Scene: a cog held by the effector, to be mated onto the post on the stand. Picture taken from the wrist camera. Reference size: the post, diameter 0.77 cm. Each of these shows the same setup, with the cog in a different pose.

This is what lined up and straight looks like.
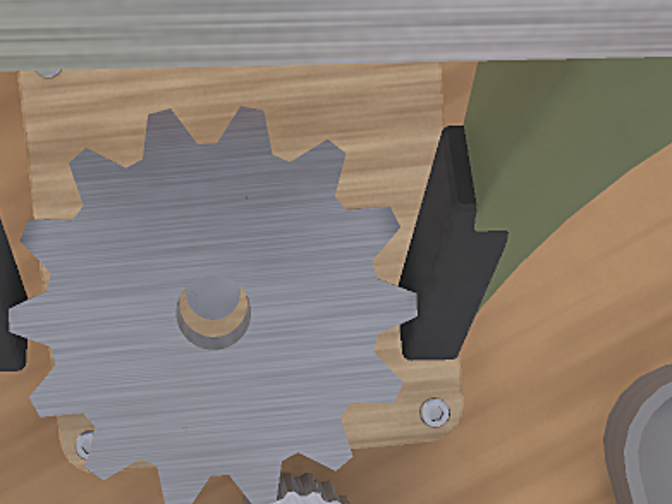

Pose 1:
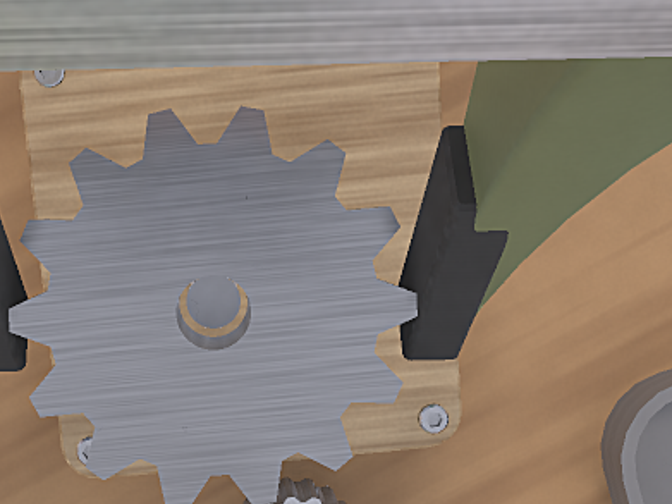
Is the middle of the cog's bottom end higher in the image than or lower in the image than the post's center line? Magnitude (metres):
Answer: higher, 0.0014 m

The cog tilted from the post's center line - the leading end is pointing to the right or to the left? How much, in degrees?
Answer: 0 degrees

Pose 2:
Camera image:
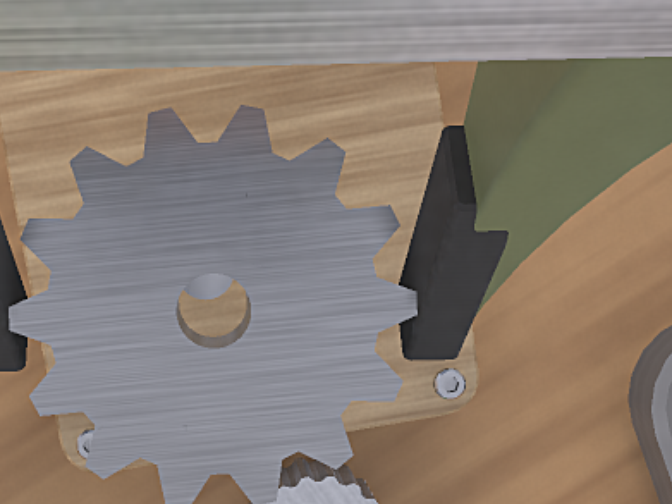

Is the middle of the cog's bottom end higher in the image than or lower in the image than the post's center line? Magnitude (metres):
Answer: lower, 0.0035 m

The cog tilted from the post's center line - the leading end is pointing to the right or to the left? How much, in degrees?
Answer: 0 degrees

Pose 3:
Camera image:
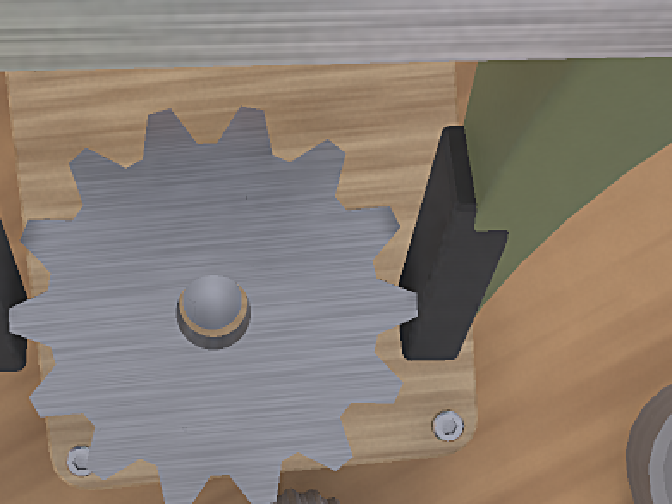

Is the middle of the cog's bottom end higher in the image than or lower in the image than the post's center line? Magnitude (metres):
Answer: higher, 0.0001 m

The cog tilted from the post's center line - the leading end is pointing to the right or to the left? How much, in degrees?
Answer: 0 degrees
